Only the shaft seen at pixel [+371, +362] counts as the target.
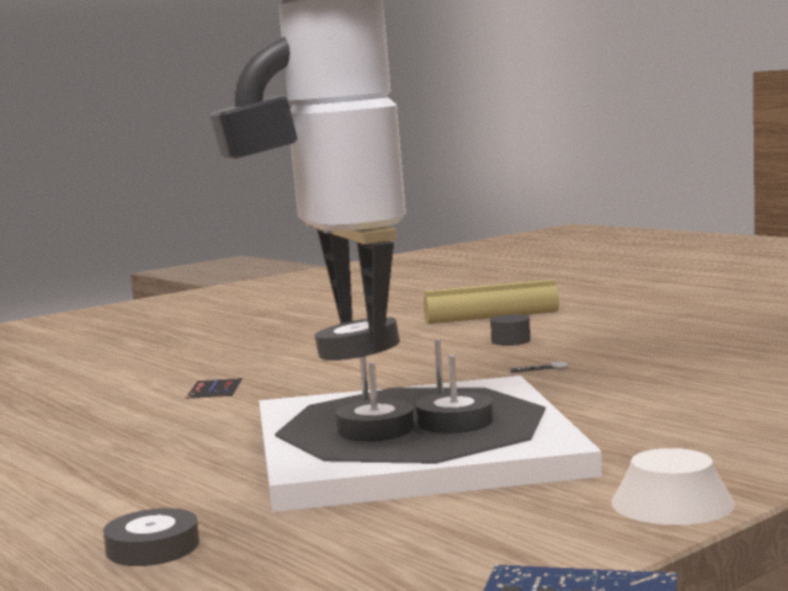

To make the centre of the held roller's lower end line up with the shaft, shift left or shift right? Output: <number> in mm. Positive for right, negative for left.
5.8

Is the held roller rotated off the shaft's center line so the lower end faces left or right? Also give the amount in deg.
Right, 7 deg

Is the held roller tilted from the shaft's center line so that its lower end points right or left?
Right

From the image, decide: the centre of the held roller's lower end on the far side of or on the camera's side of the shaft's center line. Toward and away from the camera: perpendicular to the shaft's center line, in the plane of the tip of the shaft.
Camera's side

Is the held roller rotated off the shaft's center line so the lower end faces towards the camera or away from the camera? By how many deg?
Towards, 1 deg

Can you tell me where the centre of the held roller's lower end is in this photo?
[359, 349]

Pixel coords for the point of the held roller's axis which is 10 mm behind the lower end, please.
[355, 331]

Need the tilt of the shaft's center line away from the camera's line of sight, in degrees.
77 deg

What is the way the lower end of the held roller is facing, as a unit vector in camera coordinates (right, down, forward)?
[0.19, 0.97, 0.15]

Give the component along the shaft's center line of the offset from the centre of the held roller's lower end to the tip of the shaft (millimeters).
17.1 mm

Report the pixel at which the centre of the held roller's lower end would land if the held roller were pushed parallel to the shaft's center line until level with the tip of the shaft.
[361, 381]

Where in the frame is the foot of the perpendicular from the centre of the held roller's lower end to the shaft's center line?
[369, 332]
